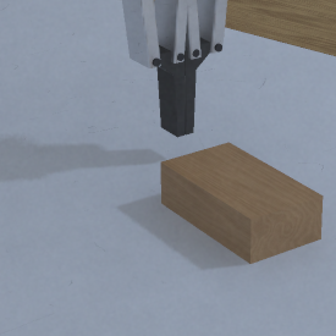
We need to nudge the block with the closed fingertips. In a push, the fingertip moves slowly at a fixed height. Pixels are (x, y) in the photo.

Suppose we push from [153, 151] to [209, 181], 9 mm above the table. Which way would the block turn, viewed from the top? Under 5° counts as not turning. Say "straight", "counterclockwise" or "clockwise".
straight
